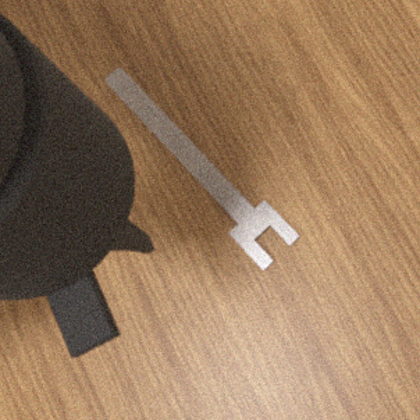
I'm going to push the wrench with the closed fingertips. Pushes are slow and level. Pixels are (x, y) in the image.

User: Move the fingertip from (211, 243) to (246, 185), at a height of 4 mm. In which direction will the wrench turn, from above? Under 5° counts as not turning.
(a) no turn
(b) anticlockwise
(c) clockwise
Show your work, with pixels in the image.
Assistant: In the image, it goes mostly up.
The center of mass is at (202, 169).
The push's line passes right of the center of mass.
Pushing up, right of the center of mass, turns it counterclockwise.
Answer: b
